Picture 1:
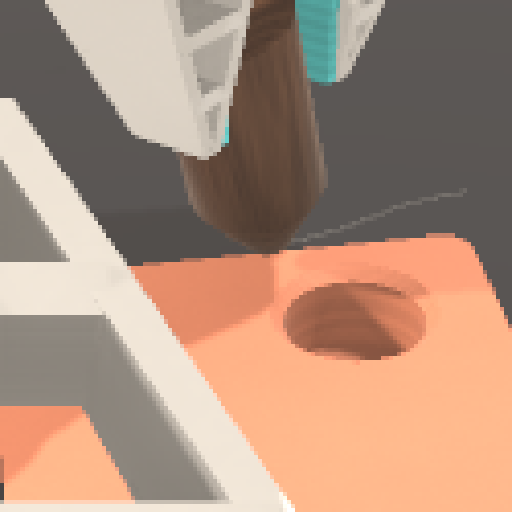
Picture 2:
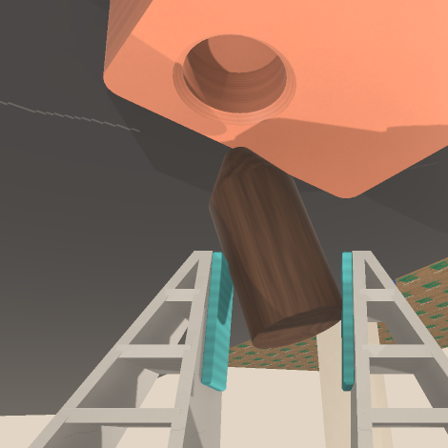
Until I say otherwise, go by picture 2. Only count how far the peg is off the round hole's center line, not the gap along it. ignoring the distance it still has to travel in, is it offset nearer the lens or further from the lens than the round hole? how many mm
further from the lens, 17.1 mm
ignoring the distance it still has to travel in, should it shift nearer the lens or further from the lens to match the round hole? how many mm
nearer the lens, 17.1 mm
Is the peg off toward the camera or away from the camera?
away from the camera
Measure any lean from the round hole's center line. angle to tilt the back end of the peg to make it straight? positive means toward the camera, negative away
-4°
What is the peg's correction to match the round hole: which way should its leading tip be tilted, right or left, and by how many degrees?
Right, 15 degrees
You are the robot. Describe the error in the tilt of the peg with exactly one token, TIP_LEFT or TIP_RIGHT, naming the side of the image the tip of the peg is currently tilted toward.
TIP_LEFT
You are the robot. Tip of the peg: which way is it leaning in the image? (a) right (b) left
b
